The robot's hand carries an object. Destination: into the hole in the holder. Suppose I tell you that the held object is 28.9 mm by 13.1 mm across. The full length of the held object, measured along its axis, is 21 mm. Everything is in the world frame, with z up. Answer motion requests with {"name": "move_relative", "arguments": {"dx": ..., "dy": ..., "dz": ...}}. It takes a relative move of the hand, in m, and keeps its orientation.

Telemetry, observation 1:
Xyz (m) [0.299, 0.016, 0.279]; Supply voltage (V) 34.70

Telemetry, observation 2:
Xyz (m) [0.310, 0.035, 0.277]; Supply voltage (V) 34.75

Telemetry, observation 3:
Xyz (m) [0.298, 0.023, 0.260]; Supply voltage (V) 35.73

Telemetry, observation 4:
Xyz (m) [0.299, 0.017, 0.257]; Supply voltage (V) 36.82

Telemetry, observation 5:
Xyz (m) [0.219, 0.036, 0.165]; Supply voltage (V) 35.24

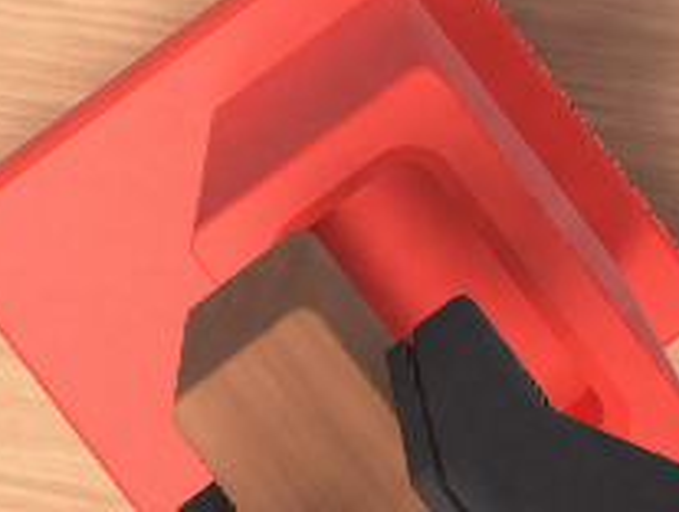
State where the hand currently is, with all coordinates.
[0.219, 0.036, 0.165]

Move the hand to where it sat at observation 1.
{"name": "move_relative", "arguments": {"dx": 0.080, "dy": -0.020, "dz": 0.114}}

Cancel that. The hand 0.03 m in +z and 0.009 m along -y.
{"name": "move_relative", "arguments": {"dx": 0.000, "dy": -0.009, "dz": 0.030}}
